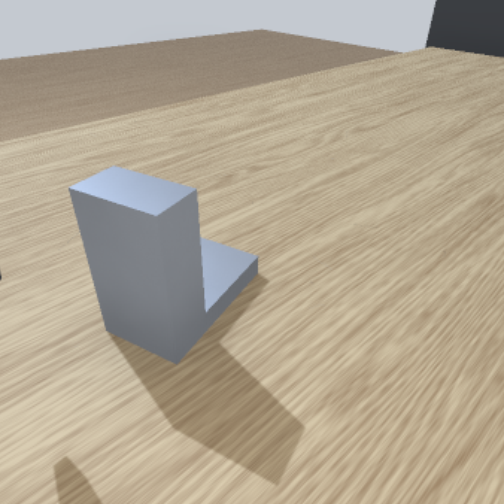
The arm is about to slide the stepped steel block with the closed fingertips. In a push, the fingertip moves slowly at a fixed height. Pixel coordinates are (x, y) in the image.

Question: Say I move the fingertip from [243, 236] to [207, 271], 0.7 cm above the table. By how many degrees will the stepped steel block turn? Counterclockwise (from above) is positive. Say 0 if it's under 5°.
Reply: 0
